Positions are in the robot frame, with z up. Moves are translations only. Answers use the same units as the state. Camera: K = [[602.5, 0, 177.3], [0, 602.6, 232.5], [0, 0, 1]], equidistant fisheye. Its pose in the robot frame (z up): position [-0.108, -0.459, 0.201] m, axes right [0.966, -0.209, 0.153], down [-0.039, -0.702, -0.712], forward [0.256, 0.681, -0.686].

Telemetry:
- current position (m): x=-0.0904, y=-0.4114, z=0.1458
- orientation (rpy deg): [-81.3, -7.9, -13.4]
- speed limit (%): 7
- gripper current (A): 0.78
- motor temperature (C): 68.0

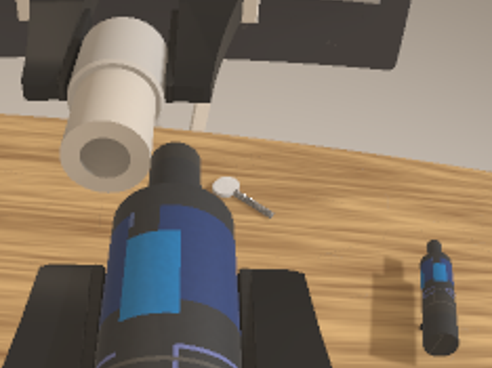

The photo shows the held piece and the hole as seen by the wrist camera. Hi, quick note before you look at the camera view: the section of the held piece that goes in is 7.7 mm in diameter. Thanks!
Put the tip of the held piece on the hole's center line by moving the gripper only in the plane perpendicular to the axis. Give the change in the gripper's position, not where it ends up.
x=-0.0105, y=0.0025, z=-0.0014
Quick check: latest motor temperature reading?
68.0 C
